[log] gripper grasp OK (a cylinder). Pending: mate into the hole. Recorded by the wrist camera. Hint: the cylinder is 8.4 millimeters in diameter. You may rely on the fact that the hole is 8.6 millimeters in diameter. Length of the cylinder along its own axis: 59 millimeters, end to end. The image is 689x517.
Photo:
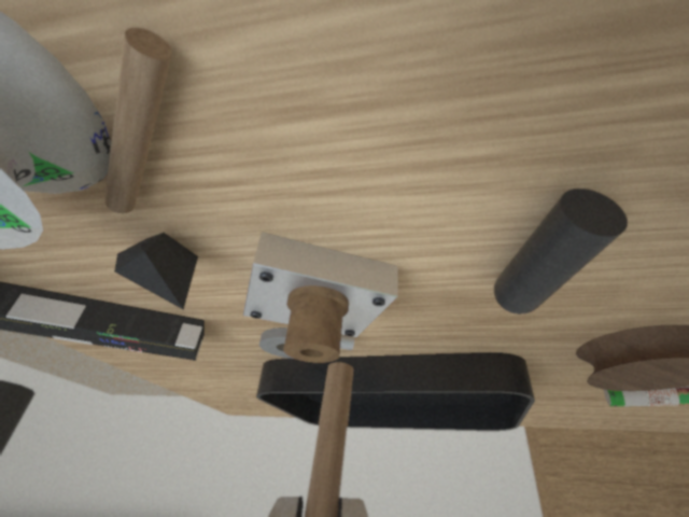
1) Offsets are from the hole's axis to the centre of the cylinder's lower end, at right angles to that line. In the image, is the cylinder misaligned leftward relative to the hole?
No
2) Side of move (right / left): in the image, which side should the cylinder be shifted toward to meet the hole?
Left
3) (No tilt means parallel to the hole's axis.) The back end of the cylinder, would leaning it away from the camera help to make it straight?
Yes
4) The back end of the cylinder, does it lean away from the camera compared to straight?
No
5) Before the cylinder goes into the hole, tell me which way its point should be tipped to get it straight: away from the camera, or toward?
Toward
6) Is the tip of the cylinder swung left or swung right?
It's swung right.
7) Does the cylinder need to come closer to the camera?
No.
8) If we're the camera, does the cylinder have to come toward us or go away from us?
away from us
